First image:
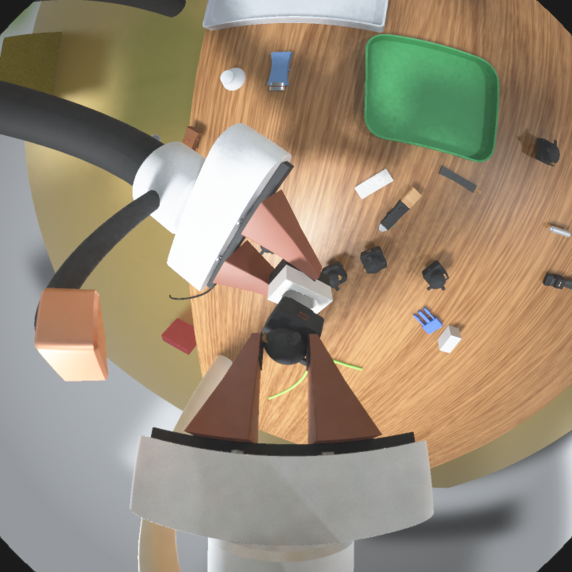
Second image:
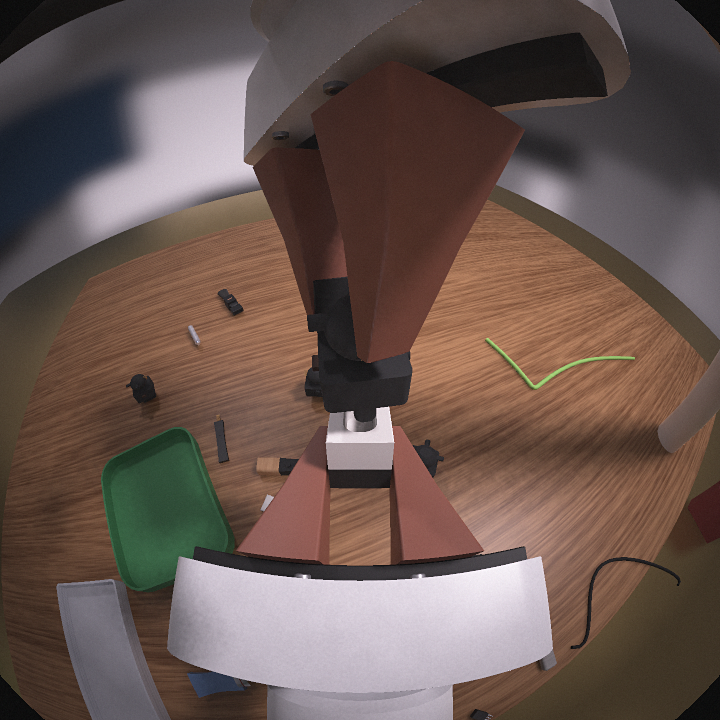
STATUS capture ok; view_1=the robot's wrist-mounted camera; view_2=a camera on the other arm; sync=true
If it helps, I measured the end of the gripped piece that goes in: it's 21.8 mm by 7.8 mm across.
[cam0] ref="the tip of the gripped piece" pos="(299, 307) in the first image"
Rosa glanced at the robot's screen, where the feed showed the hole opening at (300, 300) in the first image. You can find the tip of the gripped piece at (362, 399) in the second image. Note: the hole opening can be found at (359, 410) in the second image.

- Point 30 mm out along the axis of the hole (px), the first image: (301, 340)
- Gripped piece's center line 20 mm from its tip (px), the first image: (291, 329)
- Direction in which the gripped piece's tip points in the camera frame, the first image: [0.27, -0.56, 0.78]
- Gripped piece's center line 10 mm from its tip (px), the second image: (361, 380)
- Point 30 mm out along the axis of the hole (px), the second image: (359, 335)
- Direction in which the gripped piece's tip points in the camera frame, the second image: [0.02, 0.73, 0.69]
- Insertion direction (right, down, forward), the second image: [0.00, 0.90, 0.43]
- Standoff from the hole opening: 5.5 mm
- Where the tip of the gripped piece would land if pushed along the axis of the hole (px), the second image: (362, 411)
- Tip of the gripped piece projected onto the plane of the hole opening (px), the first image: (299, 300)
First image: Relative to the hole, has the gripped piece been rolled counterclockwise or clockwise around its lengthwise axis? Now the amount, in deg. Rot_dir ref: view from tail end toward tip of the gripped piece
Counterclockwise, 7.5°
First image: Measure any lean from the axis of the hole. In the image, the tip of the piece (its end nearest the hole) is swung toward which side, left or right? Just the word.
right
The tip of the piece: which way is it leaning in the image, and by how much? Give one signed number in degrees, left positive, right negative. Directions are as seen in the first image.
-14.0°
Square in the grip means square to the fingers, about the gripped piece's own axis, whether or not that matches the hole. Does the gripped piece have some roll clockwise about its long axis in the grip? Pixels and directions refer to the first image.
Yes
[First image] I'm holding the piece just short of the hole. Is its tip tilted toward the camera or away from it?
Away from the camera.
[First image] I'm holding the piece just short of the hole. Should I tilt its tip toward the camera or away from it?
Toward the camera.
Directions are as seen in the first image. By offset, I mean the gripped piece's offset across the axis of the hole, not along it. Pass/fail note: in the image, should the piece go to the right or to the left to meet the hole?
To the right
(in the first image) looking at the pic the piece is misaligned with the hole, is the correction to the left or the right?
to the right
